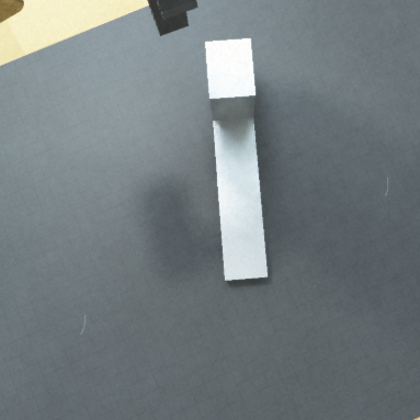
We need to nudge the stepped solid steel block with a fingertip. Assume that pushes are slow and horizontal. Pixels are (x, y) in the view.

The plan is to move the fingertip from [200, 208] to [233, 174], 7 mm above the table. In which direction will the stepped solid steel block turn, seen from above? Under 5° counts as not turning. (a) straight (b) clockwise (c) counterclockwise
c
